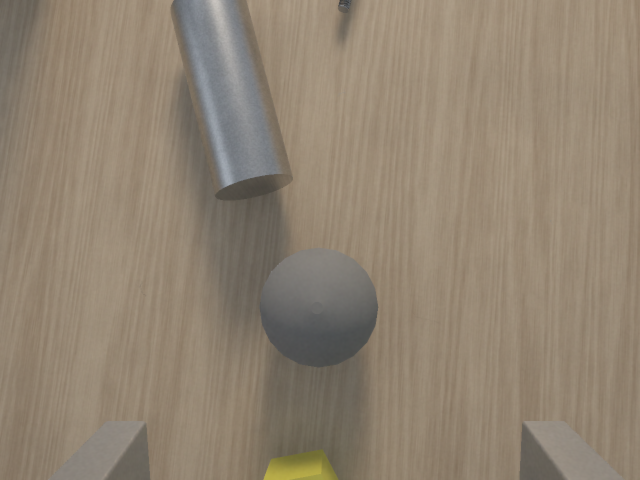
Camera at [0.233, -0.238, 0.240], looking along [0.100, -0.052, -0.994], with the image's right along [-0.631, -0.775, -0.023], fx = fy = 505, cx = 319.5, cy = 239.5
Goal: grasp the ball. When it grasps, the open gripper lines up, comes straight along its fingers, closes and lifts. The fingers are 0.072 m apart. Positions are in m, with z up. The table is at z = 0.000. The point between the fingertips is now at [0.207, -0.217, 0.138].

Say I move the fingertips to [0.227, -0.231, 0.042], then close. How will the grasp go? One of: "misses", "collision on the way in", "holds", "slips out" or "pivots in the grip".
slips out

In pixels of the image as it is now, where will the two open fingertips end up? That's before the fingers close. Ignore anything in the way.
[236, 319] and [421, 318]

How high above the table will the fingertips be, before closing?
0.042 m

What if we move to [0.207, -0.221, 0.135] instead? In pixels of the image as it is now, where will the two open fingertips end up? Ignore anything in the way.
[170, 450] and [530, 451]

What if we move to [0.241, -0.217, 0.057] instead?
[172, 315] and [372, 314]
